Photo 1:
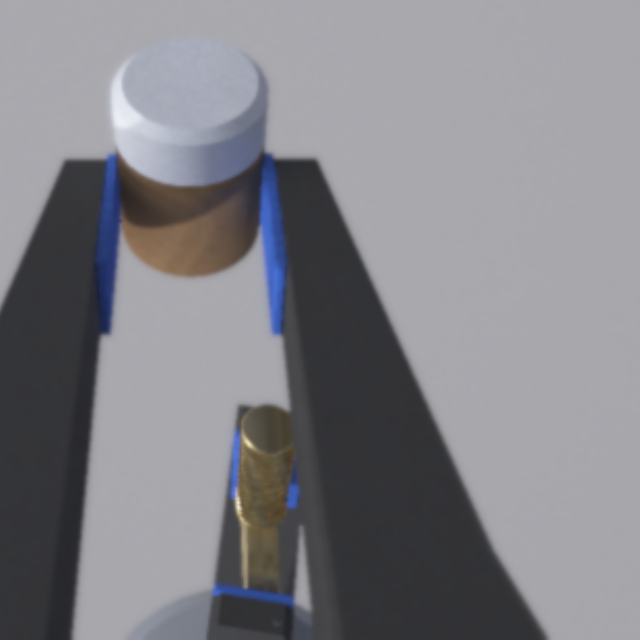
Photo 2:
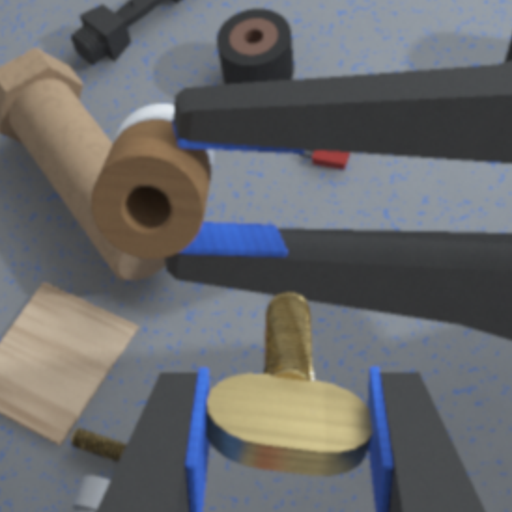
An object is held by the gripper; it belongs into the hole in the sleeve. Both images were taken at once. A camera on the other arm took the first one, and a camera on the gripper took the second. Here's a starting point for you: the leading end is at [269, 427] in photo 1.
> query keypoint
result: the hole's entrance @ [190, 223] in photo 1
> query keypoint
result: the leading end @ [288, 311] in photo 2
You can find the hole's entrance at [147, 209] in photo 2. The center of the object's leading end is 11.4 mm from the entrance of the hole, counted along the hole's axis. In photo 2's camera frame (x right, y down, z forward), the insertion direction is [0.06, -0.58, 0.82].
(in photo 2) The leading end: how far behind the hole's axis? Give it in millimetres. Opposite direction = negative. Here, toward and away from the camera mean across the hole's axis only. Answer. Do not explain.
10.3
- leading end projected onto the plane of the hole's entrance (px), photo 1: [273, 383]
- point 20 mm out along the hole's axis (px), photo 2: [131, 260]

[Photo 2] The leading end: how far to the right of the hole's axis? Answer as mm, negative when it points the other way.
27.2

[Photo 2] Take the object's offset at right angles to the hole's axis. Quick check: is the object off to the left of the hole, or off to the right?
It's off to the right.
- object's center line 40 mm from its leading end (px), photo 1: [256, 548]
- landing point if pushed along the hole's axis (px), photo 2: [288, 280]
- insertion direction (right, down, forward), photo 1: [-0.02, -0.70, -0.71]
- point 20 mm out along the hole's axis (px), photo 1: [191, 302]

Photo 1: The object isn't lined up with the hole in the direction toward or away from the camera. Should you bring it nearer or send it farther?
Farther

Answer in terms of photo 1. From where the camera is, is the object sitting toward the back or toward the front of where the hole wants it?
front
